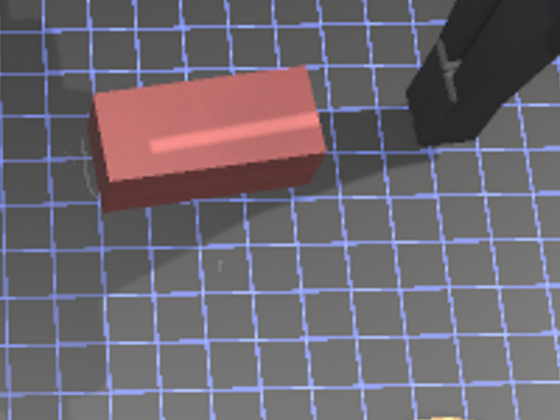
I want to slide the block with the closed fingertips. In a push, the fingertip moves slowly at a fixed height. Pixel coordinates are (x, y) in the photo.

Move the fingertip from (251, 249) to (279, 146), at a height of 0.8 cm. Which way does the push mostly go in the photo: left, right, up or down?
up

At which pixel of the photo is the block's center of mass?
(202, 140)

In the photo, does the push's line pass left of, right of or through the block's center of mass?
Right of it

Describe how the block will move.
It slides, and turns counterclockwise by about 30° (seen from above).
